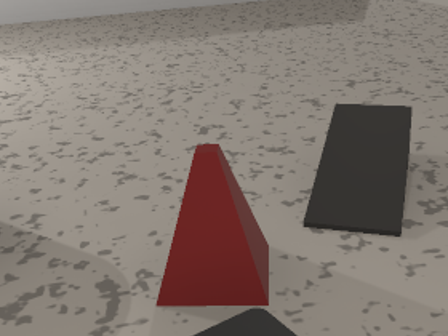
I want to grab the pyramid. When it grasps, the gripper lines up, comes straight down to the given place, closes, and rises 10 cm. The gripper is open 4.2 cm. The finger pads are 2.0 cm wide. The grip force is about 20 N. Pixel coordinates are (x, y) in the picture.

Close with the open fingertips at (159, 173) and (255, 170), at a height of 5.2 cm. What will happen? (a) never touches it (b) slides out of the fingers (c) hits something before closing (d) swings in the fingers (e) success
e
